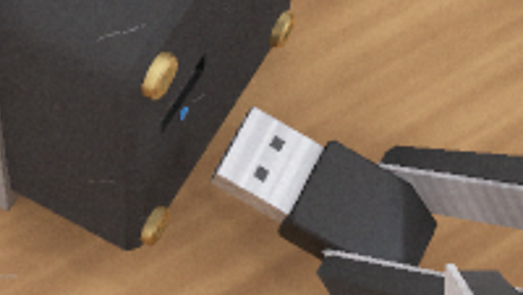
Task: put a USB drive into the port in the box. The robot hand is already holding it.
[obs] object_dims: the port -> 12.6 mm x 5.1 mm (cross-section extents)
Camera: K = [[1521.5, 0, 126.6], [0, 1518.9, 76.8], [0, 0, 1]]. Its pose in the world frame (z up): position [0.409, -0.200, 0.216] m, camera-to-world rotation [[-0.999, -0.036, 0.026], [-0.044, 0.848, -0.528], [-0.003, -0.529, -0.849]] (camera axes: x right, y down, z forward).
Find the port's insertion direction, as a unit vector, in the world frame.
[0.88, -0.47, 0.00]
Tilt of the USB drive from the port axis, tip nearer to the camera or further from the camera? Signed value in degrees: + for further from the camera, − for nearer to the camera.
-14
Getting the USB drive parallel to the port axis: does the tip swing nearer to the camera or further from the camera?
Further
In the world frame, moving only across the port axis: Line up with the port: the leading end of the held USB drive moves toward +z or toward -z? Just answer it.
+z
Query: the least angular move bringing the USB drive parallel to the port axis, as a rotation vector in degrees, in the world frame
[7, 13, -4]
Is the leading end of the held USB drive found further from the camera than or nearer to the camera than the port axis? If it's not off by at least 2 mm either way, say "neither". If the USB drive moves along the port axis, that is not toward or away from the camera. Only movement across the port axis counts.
Further
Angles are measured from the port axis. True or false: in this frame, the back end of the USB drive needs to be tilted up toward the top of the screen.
True
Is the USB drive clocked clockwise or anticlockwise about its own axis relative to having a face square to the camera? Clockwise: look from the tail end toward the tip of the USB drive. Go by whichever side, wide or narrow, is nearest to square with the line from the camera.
Clockwise
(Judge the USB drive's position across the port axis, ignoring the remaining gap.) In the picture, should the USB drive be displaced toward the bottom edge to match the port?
No
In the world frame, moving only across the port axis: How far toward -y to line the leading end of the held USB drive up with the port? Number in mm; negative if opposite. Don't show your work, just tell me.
0
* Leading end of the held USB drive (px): (230, 143)
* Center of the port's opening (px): (183, 93)
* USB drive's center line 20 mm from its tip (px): (352, 214)
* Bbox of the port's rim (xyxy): [160, 51, 205, 136]
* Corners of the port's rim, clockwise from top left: (205, 51), (204, 70), (160, 136), (161, 117)
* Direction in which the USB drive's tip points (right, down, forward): [-0.86, -0.50, 0.02]
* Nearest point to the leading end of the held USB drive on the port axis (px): (234, 119)
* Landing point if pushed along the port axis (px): (180, 118)
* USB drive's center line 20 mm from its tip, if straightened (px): (356, 207)
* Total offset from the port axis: 6 mm
